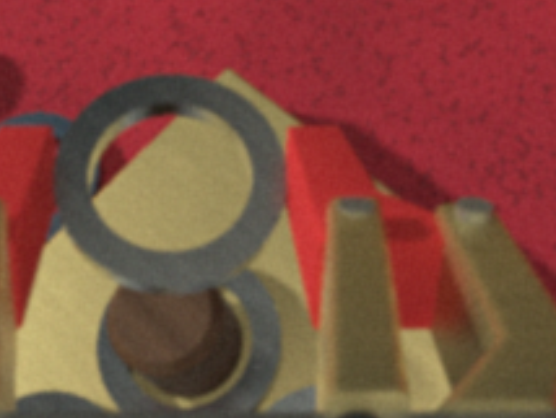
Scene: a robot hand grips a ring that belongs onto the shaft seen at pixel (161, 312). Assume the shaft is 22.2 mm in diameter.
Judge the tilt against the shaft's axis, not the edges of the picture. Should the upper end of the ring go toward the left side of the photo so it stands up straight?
Yes

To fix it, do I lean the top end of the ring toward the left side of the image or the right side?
Left side

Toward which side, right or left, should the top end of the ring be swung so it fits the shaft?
left

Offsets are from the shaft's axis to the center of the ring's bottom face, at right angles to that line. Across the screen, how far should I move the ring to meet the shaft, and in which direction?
6 mm to the left

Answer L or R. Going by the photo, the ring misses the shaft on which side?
R

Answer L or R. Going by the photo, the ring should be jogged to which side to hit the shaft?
L

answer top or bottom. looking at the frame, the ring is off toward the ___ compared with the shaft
top

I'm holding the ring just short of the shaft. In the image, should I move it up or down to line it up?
down

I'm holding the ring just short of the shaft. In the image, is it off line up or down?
up
